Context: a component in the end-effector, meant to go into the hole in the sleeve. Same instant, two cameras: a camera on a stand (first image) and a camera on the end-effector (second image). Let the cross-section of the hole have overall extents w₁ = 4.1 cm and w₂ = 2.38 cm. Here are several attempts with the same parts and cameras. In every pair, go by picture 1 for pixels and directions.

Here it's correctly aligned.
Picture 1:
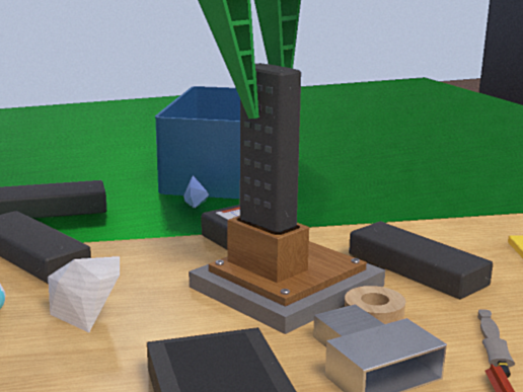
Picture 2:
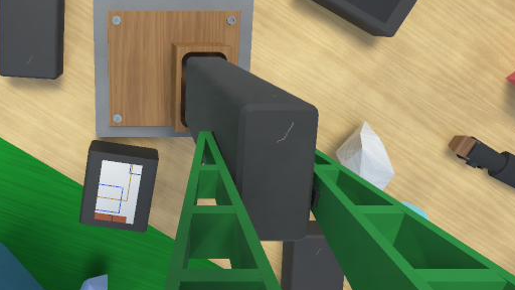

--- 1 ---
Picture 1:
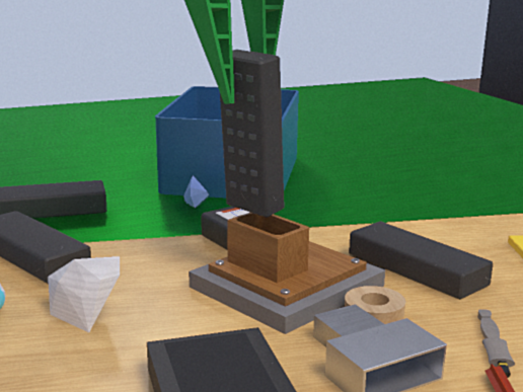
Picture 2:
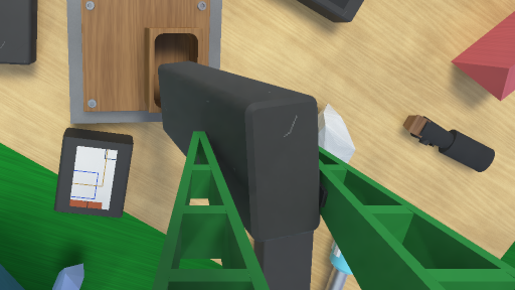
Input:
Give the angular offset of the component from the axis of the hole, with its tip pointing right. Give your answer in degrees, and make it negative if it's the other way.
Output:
3
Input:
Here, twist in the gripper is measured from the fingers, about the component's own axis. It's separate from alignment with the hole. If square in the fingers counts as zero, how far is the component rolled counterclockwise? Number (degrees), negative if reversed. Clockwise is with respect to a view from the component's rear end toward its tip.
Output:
6
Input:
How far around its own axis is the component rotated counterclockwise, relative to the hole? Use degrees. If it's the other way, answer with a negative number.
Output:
5
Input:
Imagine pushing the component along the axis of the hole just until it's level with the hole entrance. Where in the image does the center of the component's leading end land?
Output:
(255, 218)

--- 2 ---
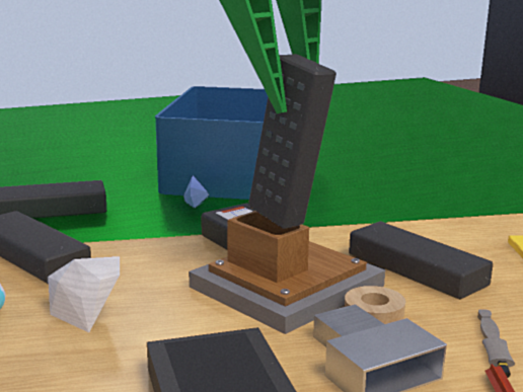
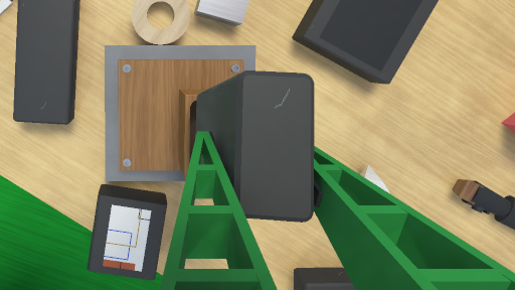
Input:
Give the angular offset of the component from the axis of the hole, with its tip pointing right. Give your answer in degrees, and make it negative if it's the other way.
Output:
-9
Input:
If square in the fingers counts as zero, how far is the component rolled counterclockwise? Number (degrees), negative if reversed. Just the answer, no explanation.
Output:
-3
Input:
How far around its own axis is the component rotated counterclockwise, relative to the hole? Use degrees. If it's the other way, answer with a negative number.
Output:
-3
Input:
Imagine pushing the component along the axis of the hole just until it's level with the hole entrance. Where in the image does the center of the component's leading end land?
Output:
(275, 225)

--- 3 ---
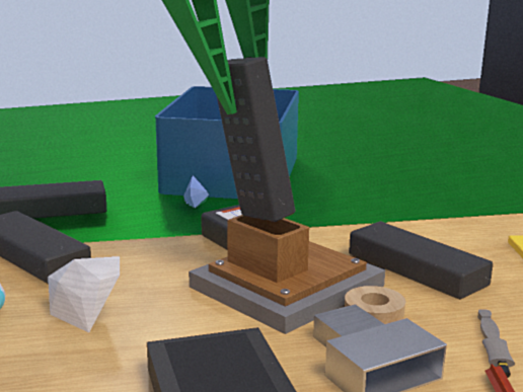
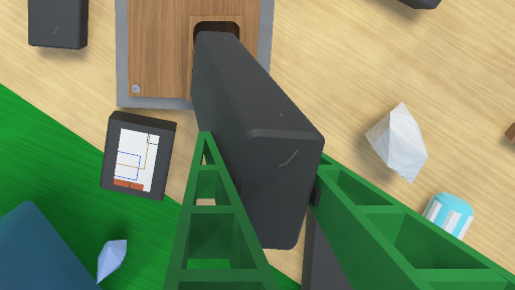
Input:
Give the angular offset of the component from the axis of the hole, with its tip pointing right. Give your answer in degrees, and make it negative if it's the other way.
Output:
11
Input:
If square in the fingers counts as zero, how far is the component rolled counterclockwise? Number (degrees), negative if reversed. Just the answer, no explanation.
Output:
-3
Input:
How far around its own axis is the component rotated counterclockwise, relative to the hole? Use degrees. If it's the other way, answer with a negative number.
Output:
-4
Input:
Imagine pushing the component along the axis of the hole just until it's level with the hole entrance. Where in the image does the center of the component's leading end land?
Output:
(268, 221)

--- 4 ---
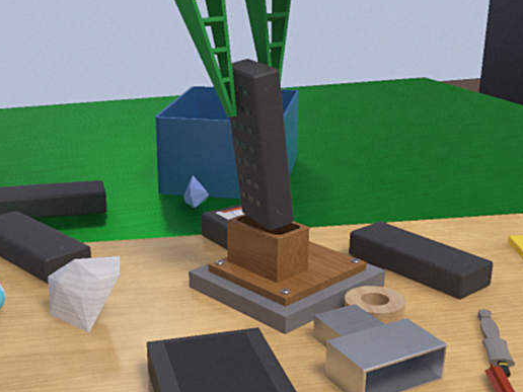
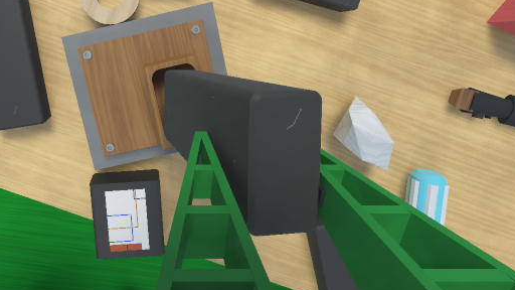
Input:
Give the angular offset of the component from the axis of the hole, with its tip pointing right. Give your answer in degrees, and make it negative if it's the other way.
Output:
7
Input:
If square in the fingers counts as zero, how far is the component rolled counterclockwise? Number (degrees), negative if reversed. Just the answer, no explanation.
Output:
0
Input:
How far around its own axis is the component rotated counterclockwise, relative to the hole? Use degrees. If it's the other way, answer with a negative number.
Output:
-13
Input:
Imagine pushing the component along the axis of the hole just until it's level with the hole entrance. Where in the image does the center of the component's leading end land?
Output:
(267, 223)

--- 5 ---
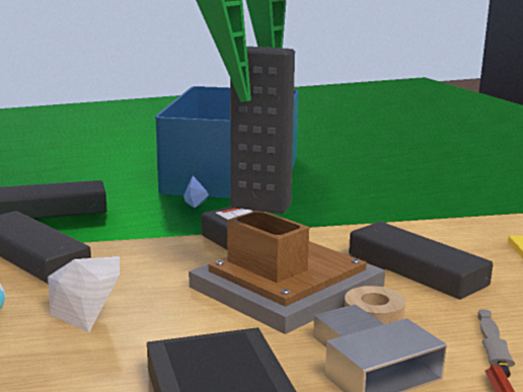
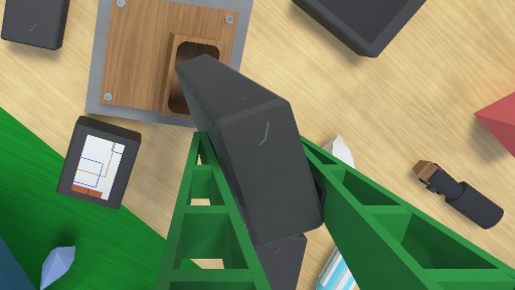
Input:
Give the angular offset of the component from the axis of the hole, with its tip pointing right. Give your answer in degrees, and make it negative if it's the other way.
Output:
0
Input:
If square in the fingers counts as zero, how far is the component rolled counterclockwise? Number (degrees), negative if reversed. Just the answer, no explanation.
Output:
20
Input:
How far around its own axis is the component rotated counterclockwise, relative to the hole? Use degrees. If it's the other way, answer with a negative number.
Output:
29
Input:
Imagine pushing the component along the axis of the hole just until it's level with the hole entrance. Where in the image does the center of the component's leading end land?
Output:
(260, 222)
